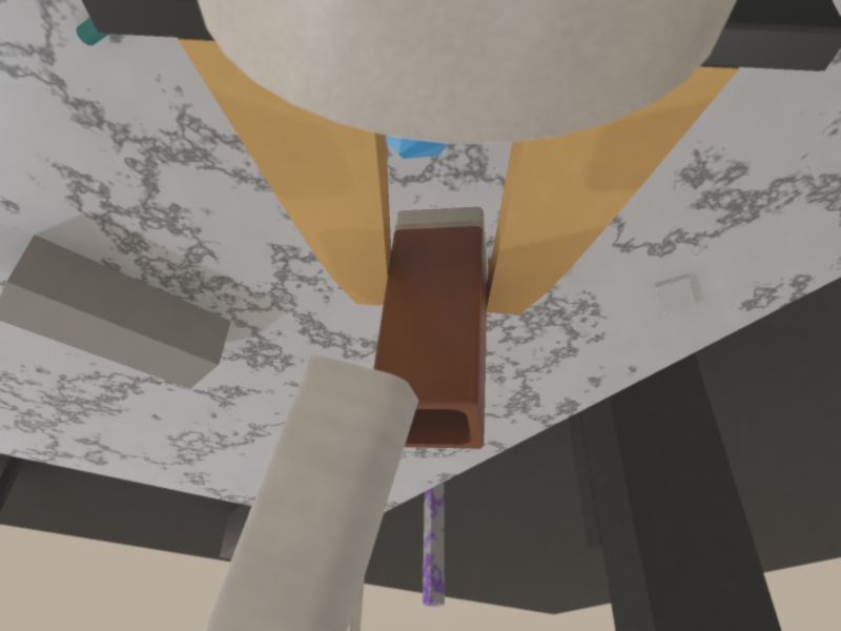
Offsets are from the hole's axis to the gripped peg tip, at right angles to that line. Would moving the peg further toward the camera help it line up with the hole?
No
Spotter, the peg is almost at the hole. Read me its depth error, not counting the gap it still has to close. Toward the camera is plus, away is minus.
+26 mm
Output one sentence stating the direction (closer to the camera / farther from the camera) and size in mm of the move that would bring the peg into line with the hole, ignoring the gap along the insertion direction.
Move it 26 mm farther from the camera.
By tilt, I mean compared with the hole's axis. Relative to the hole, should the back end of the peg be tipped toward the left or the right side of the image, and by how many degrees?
Toward the right side, 11 degrees
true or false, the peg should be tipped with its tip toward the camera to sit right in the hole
false
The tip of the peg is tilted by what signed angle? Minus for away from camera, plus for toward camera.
+16°
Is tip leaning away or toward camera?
toward
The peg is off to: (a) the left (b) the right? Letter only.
a
